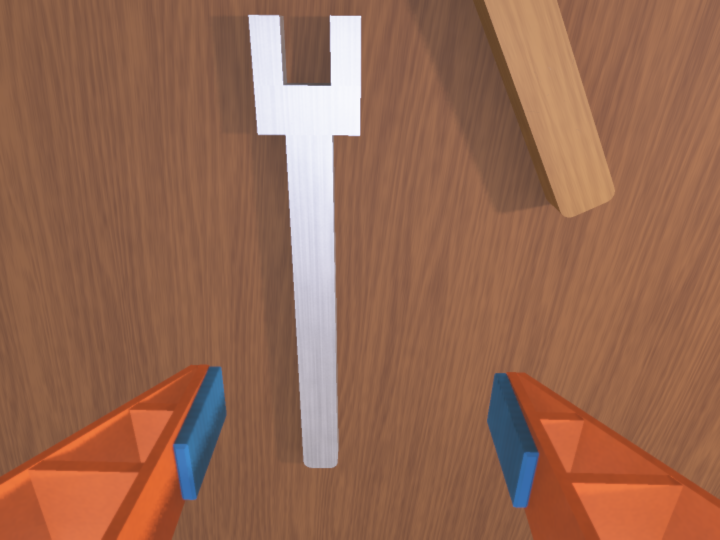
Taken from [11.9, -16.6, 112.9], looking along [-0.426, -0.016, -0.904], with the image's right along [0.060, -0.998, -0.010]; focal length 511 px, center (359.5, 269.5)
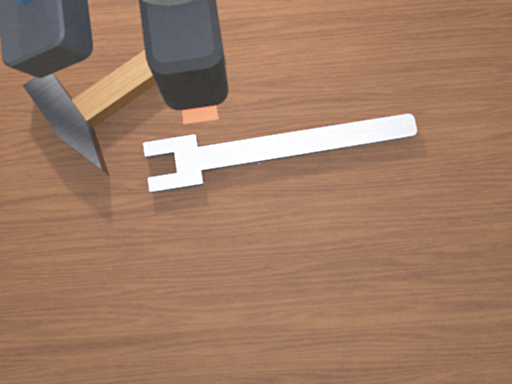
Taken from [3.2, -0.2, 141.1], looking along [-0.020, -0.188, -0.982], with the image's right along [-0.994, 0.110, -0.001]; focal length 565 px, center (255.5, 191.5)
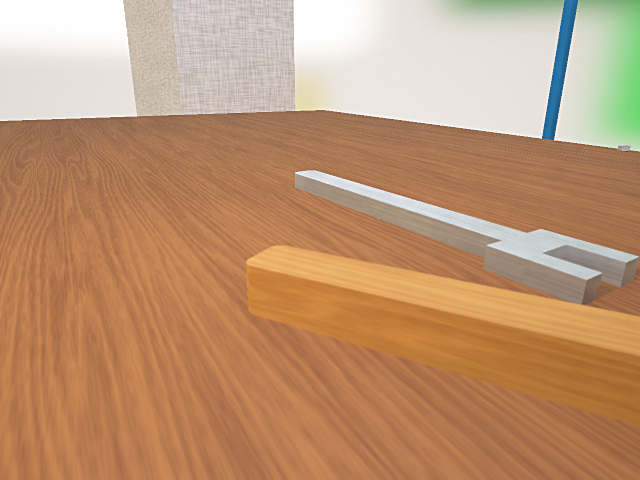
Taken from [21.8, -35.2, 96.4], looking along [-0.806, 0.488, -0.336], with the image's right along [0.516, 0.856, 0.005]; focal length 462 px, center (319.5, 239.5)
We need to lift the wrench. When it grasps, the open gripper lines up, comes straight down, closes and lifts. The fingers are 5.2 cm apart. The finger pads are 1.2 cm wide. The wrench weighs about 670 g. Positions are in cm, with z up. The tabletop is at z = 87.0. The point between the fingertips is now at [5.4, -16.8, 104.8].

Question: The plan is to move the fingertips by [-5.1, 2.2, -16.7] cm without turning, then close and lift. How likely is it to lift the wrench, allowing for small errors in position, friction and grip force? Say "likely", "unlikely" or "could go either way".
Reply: could go either way
